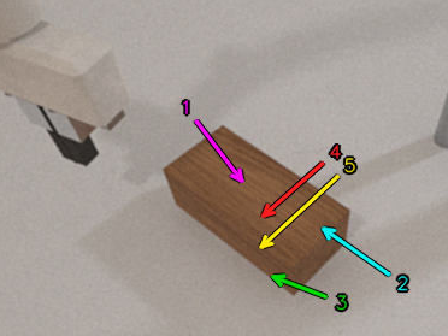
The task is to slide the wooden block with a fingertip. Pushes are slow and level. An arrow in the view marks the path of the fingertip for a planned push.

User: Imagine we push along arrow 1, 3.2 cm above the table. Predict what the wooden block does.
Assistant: It slides along with almost no turn.
